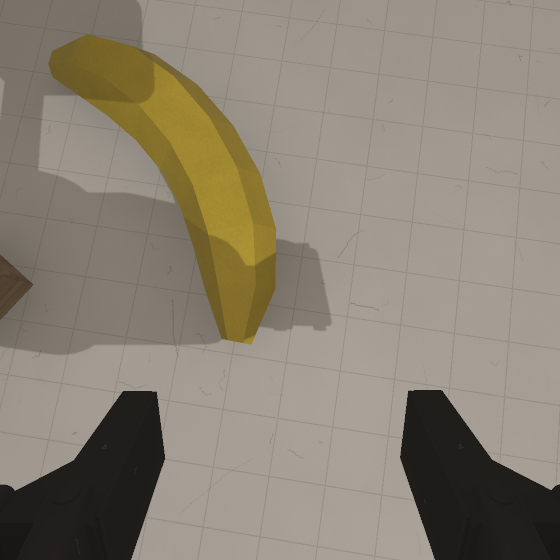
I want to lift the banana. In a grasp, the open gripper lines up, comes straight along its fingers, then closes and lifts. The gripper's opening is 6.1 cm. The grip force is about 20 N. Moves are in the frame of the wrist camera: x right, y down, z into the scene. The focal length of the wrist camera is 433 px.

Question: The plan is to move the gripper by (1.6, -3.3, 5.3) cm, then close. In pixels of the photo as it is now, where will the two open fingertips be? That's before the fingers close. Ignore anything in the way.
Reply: (242, 289) and (405, 288)

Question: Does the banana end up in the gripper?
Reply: No.

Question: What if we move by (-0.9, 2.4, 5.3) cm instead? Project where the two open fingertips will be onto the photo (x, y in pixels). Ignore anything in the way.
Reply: (175, 442) and (338, 441)

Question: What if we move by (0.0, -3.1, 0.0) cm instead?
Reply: (161, 301) and (403, 300)

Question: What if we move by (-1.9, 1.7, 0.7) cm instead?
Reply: (98, 480) and (325, 479)
